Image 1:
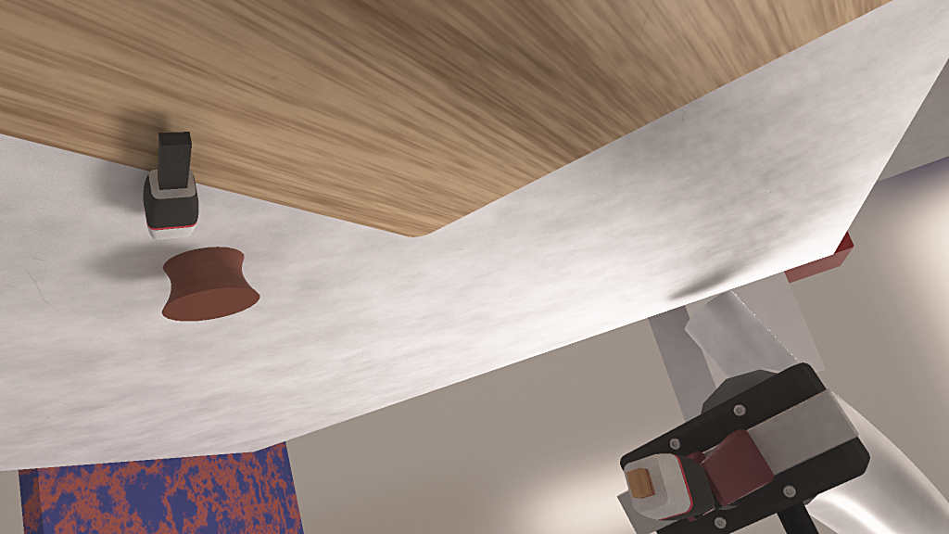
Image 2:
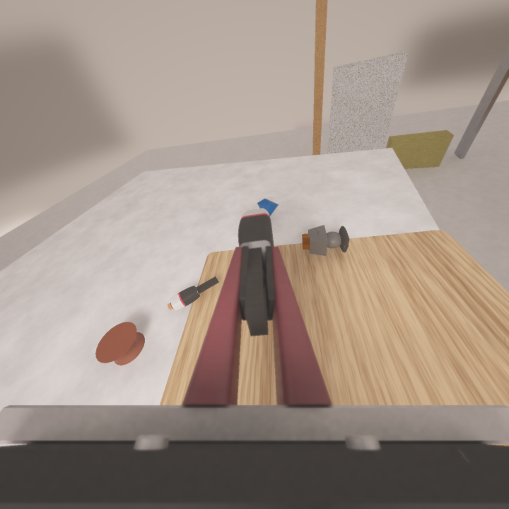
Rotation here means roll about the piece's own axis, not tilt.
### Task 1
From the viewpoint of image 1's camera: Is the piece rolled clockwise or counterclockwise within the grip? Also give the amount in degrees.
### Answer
clockwise, 8°
